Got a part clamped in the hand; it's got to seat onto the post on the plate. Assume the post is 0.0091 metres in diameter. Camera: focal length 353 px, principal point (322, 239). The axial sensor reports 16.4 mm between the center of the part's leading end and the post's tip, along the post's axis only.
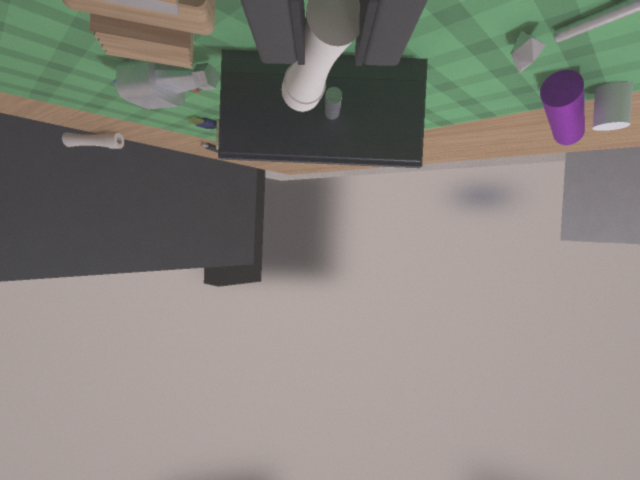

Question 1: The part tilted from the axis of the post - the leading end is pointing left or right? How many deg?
Left, 11.4°

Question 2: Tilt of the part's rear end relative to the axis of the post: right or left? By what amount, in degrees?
Right, 11.4°

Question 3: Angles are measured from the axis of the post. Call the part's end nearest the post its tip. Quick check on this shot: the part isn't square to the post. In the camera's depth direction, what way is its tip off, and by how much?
Away from the camera, 3.4°

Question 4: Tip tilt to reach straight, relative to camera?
3.4° toward the camera.

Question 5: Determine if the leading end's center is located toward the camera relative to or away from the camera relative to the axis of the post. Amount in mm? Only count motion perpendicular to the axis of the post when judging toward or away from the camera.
Toward, 4 mm

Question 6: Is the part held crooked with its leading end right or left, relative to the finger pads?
Left

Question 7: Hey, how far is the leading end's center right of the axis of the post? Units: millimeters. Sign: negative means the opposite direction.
-17

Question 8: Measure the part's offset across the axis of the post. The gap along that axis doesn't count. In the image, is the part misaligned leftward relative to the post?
Yes

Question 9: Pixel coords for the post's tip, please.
(333, 95)

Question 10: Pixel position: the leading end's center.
(301, 91)

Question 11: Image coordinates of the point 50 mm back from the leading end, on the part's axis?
(321, 45)

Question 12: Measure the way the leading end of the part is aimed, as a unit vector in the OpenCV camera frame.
[-0.20, -0.08, 0.98]

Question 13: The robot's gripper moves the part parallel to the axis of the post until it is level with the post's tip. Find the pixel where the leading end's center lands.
(302, 103)
